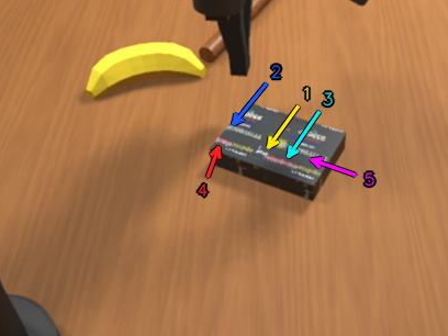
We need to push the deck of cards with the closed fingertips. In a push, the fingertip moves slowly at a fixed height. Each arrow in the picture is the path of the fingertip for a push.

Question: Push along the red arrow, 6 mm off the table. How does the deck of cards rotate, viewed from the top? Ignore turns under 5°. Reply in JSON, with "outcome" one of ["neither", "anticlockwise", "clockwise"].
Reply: {"outcome": "clockwise"}
